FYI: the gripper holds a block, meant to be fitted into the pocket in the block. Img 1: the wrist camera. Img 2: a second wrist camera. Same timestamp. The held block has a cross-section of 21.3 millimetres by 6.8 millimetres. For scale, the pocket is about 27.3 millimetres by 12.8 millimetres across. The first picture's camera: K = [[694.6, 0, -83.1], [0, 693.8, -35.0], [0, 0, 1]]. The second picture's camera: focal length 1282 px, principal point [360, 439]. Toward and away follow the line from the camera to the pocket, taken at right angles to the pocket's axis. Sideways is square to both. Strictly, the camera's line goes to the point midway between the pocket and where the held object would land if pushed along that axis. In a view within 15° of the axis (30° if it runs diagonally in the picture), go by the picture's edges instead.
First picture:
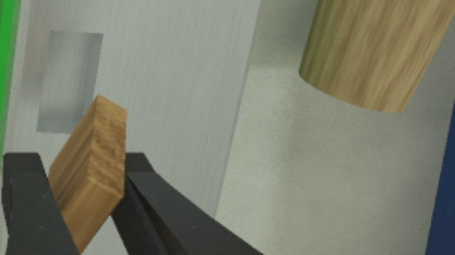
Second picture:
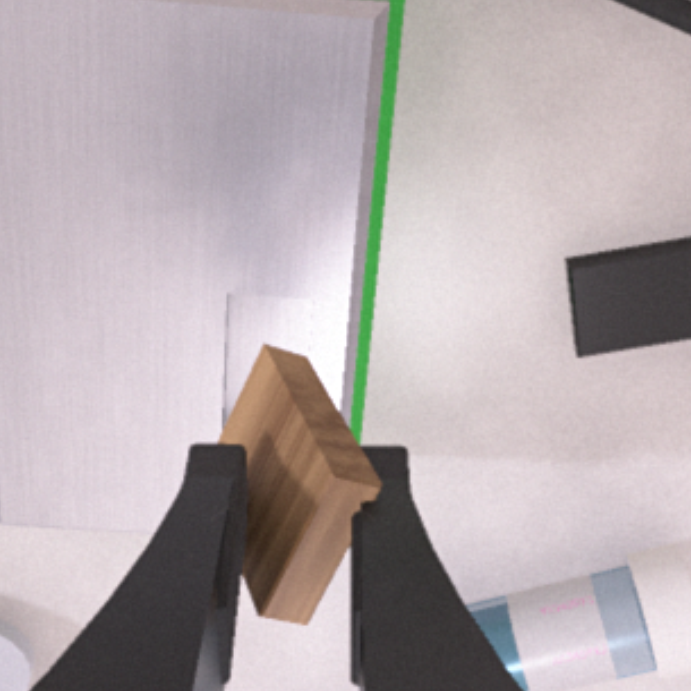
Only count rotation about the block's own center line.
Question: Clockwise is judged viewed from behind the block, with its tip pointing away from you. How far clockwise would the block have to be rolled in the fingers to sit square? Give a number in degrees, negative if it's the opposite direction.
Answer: -26
